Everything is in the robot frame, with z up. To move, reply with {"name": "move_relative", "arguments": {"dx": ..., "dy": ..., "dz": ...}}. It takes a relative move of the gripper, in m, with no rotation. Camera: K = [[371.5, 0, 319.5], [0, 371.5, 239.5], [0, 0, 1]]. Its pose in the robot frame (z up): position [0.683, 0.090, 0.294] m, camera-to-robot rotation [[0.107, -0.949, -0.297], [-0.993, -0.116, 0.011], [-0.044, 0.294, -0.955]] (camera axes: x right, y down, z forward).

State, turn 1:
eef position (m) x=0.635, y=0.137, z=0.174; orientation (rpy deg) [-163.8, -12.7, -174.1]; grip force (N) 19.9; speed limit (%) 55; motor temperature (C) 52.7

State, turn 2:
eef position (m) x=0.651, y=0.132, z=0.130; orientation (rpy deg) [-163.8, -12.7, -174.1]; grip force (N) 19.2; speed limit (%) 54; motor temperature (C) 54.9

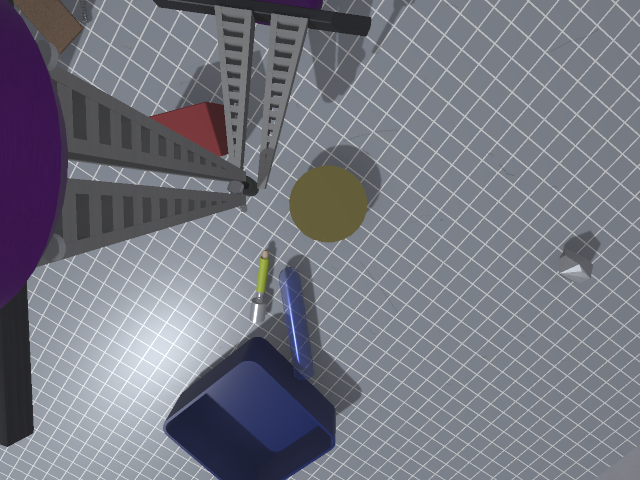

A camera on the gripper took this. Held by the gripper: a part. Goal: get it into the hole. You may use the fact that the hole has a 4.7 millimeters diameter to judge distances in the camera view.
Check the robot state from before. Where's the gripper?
x=0.651, y=0.132, z=0.130
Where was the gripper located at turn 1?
x=0.635, y=0.137, z=0.174
